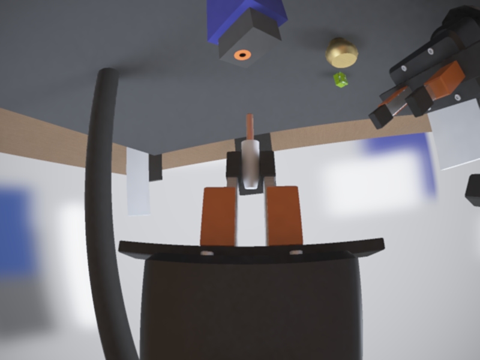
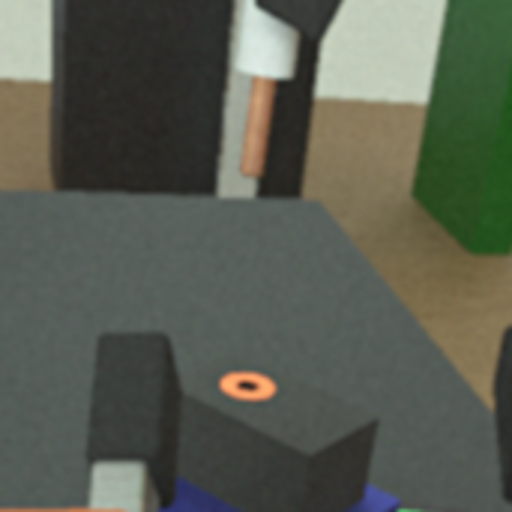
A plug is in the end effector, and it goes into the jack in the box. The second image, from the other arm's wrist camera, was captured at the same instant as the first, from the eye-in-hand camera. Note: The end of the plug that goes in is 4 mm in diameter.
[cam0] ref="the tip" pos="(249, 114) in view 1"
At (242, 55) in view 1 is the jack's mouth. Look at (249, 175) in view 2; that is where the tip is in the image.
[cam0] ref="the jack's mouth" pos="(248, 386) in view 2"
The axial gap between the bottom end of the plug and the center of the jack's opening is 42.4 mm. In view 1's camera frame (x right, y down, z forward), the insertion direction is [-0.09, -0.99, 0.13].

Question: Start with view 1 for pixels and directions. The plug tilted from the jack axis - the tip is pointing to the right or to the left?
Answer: right

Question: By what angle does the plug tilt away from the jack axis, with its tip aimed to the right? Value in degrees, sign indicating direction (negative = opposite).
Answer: 5

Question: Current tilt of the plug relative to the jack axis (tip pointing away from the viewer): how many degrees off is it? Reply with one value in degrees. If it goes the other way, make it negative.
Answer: 2

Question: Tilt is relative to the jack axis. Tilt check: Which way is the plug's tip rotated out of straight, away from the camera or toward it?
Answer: The tip is rotated 2° away from the camera.

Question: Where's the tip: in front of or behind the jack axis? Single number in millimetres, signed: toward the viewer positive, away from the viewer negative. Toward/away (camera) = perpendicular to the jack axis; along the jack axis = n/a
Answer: -4

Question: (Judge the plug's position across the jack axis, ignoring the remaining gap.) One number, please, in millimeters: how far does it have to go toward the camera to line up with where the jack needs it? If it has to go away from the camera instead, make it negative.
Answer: +4 mm
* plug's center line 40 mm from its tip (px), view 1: (250, 180)
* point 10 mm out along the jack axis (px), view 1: (244, 66)
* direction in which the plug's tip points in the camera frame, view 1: [-0.01, -0.99, 0.16]
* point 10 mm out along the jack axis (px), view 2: (253, 340)
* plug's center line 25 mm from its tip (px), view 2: (270, 29)
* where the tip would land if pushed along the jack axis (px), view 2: (227, 384)
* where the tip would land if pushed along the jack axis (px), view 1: (242, 58)
